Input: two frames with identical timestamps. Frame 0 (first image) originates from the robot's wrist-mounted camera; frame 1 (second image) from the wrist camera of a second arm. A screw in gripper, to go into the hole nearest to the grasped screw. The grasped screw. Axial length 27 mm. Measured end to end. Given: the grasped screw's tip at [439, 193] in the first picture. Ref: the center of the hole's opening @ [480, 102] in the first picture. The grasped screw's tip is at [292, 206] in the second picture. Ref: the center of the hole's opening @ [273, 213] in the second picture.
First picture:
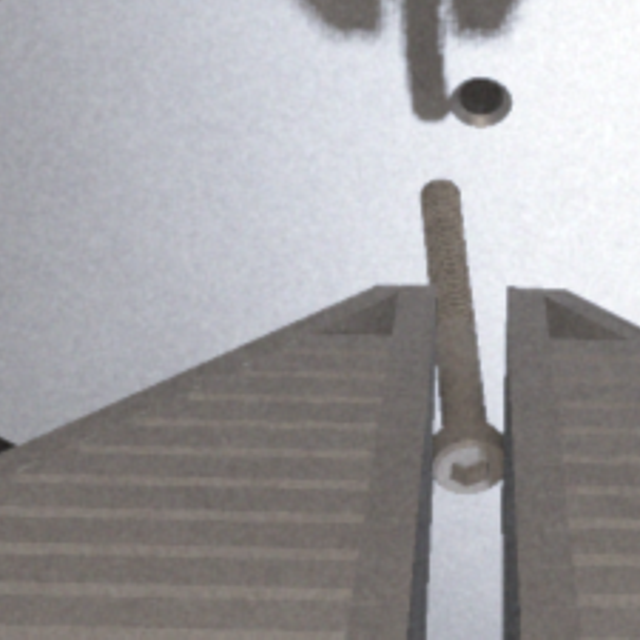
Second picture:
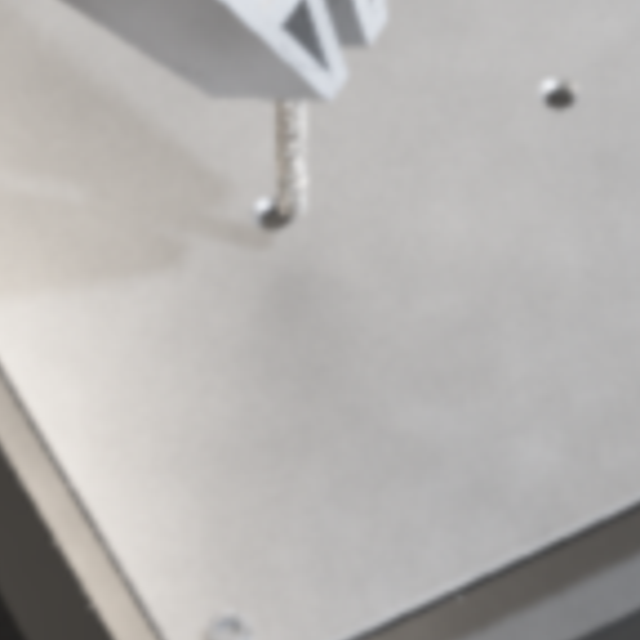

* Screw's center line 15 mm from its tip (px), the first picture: [455, 336]
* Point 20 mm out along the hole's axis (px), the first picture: [477, 286]
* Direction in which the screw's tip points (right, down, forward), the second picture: [-0.01, 0.78, 0.62]
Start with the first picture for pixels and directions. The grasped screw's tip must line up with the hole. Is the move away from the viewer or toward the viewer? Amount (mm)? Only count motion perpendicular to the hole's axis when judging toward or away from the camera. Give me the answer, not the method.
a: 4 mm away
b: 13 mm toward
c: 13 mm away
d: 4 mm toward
d
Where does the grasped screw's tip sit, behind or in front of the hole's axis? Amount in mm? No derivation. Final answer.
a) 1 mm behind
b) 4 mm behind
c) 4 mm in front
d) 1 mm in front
b
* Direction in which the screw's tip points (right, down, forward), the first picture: [-0.09, -0.54, 0.84]
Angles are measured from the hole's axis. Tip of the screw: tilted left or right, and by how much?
Left by 5°
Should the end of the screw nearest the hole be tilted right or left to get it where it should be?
right
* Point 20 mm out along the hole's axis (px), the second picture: [259, 75]
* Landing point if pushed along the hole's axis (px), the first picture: [441, 146]
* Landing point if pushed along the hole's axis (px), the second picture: [295, 243]
